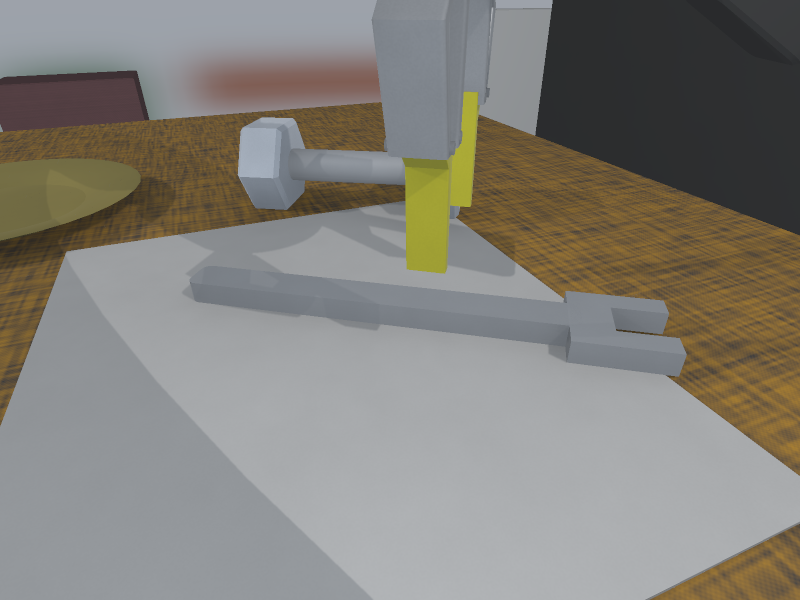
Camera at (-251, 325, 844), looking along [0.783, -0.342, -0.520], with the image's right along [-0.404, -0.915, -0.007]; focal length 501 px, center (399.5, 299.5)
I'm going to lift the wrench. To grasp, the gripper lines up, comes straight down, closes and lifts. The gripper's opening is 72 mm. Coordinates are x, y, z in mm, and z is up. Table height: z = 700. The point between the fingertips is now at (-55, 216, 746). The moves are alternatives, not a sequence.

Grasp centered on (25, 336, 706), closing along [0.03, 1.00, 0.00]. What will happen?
A finger catches its edge, and pushes it aside.

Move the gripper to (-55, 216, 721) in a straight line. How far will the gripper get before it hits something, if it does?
All the way

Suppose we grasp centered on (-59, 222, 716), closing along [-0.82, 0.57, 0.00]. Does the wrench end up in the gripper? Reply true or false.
false
